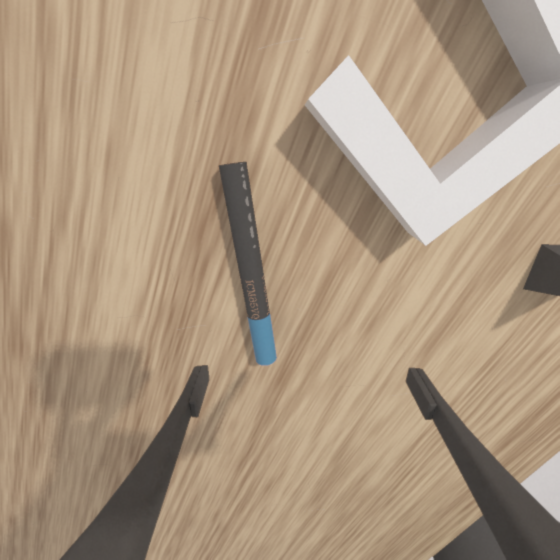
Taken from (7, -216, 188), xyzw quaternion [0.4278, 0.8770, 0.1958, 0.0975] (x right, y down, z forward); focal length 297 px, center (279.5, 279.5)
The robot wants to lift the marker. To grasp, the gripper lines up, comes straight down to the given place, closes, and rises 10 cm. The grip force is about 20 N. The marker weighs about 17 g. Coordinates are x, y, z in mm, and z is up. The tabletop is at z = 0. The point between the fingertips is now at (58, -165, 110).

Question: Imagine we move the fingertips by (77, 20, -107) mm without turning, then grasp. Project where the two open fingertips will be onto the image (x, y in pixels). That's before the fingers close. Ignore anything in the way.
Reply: (208, 346) and (295, 347)

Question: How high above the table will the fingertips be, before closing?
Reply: 3 mm

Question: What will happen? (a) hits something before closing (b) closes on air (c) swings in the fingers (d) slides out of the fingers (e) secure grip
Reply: e

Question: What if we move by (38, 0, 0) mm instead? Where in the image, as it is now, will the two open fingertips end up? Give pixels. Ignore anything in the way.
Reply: (156, 431) and (331, 433)

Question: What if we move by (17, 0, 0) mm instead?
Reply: (183, 400) and (370, 402)

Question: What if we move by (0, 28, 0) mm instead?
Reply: (273, 407) and (457, 409)

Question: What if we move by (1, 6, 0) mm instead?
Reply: (223, 382) and (417, 384)

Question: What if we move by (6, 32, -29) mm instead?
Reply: (275, 368) and (420, 370)

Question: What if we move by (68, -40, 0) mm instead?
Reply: (24, 429) and (200, 431)

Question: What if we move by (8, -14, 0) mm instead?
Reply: (162, 366) and (361, 369)
